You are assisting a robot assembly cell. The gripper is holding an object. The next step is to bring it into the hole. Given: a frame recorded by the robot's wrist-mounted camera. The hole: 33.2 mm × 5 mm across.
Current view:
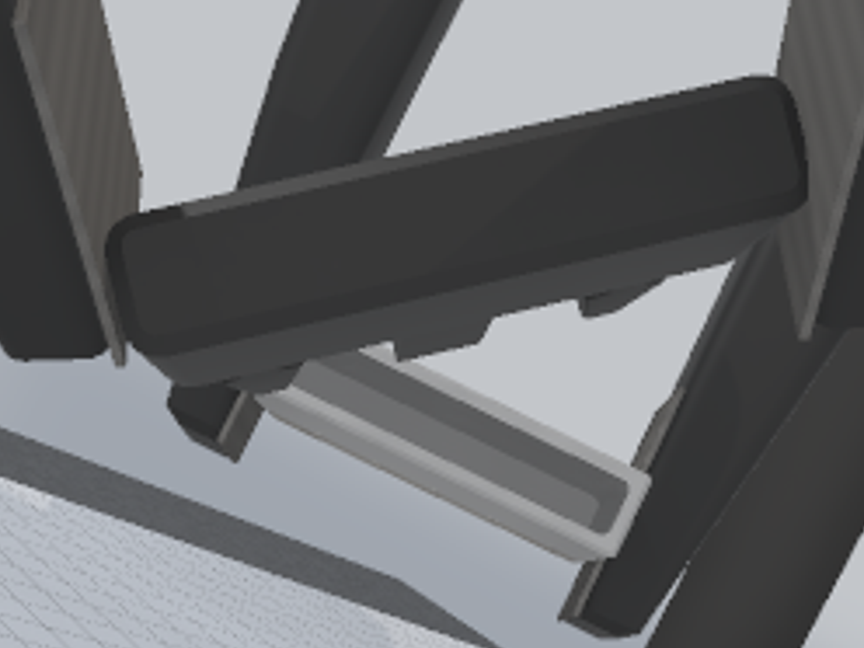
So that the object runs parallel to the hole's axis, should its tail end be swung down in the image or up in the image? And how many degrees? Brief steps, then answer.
Leading end at [431, 325]
30 mm back along its center line: [451, 254]
If it were straight, that would be at [430, 243]
The difference has a component of 10.6 px down in the image
At about 16.92 px/mm, that's 10.6 / 16.92 = 0.6 mm
Its tail end leans asin(0.6 / 30) = 1° that way, so its leading end points up in the image
Answer: up, 1°
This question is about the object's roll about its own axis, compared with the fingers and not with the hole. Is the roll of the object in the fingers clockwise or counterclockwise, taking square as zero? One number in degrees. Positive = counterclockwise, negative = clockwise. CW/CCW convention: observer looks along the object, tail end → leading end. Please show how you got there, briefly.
Across its leading end, its midline runs from [244, 368] to [615, 282]
Square in the fingers, that would run from [239, 332] to [620, 319]
So it's rolled about 11° counterclockwise
Answer: 11
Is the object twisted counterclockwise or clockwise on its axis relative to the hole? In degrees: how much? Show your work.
Across its leading end, its midline runs from [244, 368] to [615, 282]
Matched to the hole, that would run from [258, 240] to [602, 409]
So it's rolled about 39° counterclockwise
Answer: counterclockwise, 39°
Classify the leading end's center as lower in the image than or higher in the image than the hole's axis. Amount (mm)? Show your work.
Leading end at [431, 325], hole at [441, 424]
Gap along the axis ≈ 11.1 mm
Pushed straight in, it lands at [431, 346]
Its miss has a component of 77.9 px up in the image
Scale that way ≈ 11.91 px/mm
Offset = 77.9 / 11.91 = 6.5 mm
Answer: higher, 6.5 mm
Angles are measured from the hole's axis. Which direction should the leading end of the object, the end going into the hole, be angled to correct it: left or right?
right
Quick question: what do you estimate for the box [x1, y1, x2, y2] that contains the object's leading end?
[237, 254, 622, 397]
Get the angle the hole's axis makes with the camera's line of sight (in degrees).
6°
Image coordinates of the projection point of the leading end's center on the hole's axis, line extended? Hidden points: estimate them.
[441, 410]
